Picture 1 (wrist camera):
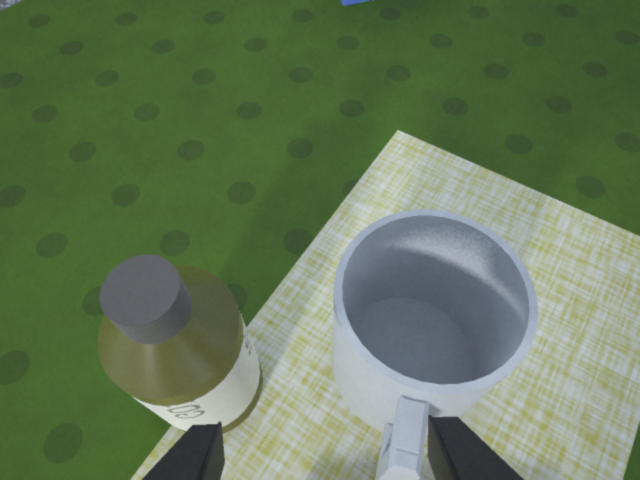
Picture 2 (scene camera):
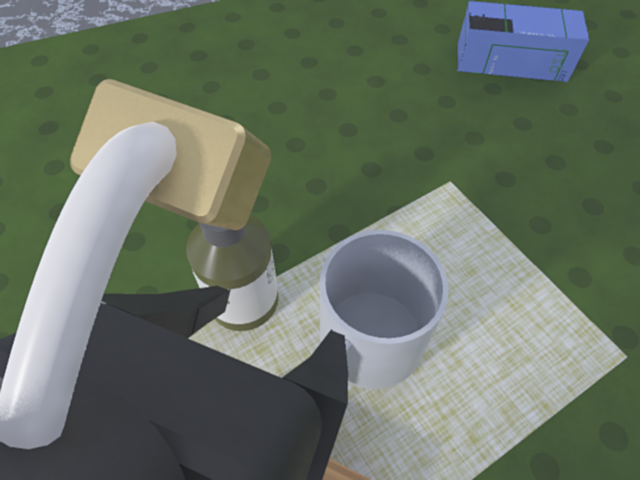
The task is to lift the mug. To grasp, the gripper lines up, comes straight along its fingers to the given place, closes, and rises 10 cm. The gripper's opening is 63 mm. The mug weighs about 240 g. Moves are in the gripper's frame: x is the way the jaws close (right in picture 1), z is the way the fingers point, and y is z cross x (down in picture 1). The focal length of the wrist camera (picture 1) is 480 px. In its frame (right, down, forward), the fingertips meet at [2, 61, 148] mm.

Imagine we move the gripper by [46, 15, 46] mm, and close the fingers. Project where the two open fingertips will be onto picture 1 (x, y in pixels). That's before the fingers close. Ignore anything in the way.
[360, 399] and [514, 394]

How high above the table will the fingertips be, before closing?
74 mm

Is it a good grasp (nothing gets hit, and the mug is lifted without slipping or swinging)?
Yes
